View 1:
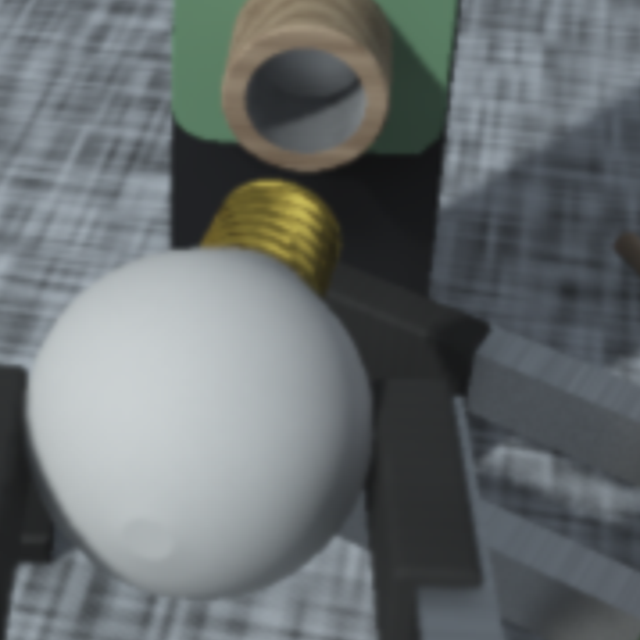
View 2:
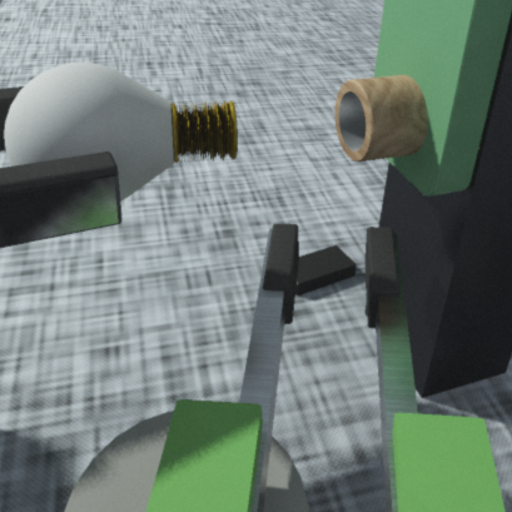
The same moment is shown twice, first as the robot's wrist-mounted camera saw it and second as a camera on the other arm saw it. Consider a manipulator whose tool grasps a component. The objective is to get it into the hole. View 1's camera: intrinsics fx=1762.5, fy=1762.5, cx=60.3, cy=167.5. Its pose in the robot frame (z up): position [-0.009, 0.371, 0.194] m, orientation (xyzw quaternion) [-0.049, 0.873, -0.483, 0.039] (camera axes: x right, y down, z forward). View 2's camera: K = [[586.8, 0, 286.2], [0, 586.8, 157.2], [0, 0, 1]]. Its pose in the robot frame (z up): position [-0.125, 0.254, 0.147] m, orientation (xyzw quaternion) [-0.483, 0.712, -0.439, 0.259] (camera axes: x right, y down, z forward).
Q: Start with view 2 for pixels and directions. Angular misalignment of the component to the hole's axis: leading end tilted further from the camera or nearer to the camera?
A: nearer

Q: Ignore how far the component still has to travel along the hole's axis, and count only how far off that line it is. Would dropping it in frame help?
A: Yes

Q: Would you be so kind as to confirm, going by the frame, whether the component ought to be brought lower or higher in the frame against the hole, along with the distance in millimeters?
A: Lower, 1.0 mm

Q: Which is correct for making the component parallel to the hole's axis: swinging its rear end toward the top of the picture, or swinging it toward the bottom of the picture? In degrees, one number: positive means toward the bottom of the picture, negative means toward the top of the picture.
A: 3.9

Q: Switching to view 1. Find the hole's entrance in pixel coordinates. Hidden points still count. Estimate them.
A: (304, 101)

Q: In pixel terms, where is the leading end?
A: (279, 232)

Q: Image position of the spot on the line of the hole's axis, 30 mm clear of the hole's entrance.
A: (287, 240)

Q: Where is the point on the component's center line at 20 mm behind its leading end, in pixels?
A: (231, 342)

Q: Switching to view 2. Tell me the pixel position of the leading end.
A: (234, 130)

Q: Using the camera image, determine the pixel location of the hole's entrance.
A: (351, 121)

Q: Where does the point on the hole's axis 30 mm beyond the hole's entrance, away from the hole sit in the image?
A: (233, 134)

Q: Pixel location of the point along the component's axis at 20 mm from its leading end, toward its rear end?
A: (144, 134)

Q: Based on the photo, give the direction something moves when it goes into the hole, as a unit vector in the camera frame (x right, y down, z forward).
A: [0.93, -0.12, 0.33]

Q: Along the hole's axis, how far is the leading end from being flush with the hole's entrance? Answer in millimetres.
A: 29.5 mm

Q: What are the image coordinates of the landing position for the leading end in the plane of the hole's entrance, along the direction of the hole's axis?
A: (350, 117)

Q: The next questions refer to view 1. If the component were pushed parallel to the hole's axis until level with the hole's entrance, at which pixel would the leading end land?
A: (297, 96)
